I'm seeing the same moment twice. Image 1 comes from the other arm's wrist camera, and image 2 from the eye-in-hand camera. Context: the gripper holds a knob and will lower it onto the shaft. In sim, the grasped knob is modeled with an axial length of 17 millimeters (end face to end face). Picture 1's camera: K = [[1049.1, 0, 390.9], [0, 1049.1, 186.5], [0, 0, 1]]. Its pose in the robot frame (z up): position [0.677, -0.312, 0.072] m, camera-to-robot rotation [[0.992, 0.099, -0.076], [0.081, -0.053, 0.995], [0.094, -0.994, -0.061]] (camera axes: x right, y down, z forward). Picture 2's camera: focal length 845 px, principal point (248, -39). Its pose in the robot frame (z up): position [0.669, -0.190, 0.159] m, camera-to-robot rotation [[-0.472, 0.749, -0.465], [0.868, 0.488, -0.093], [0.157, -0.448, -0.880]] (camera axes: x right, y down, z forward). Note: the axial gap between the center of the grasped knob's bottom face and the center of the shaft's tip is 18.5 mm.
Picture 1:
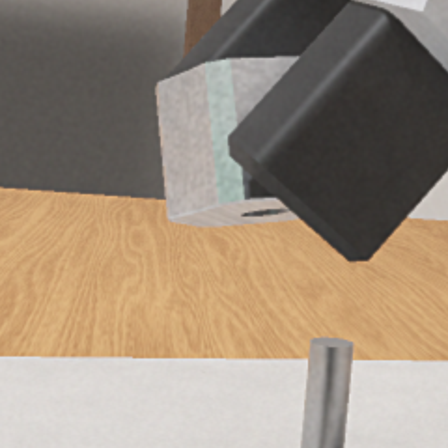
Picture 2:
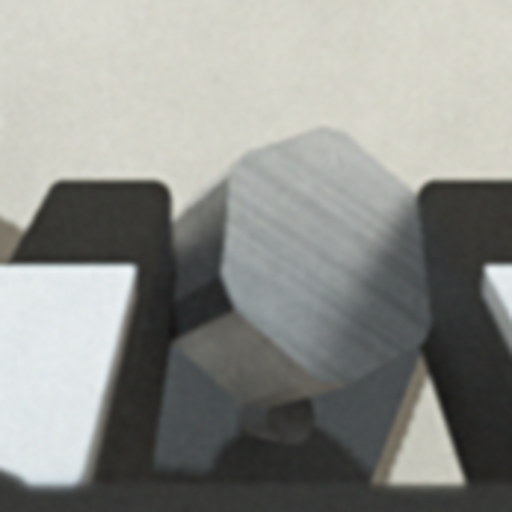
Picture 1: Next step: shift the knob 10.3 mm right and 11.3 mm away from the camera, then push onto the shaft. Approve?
No. Swing the knob's rear end 11.3 degrees right and 12.2 degrees towards the camera, pivoting on its leading end. Then make that move, and slide it straight on.
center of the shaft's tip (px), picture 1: (332, 342)
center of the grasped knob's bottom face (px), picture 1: (266, 212)
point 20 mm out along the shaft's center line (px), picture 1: (345, 200)
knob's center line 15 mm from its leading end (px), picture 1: (254, 98)
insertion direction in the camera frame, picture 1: [-0.09, 0.99, 0.06]
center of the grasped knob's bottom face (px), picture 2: (259, 284)
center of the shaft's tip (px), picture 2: (290, 416)
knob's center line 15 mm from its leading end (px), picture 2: (322, 250)
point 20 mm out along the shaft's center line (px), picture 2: (329, 421)
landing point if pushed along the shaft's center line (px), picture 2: (235, 300)
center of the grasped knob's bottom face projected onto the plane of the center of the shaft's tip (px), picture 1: (253, 354)
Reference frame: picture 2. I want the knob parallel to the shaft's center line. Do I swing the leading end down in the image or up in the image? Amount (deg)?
up, 6.6 degrees
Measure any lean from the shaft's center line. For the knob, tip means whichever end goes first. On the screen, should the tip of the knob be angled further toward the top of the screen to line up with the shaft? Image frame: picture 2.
Yes
